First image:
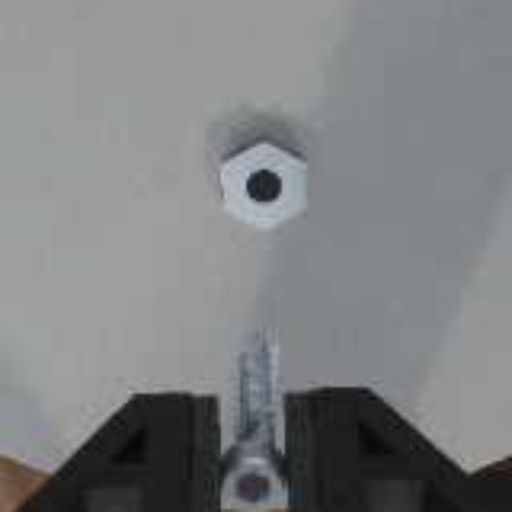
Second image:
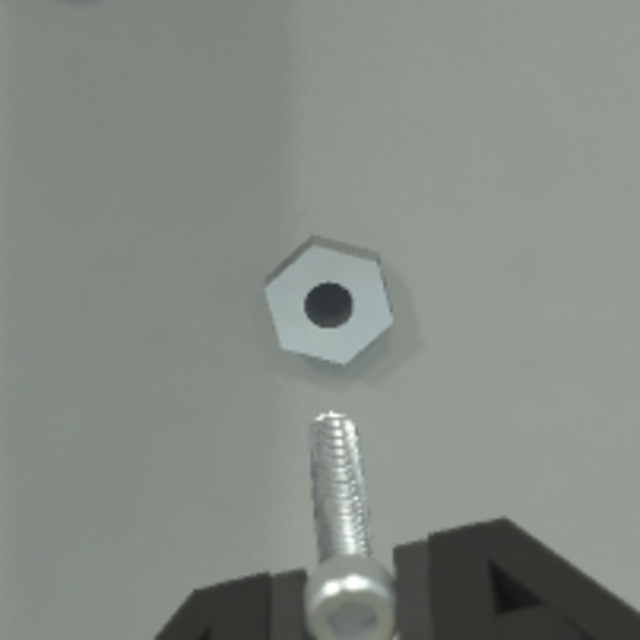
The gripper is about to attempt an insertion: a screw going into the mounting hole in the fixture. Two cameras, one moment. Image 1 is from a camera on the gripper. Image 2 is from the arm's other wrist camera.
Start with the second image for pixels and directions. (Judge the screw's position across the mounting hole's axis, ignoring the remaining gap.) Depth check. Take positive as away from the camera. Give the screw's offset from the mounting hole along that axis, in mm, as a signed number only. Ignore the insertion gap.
-3.3

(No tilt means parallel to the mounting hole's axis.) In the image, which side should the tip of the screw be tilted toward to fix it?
Right

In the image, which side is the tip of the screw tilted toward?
Left

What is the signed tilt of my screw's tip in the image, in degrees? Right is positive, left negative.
-3°
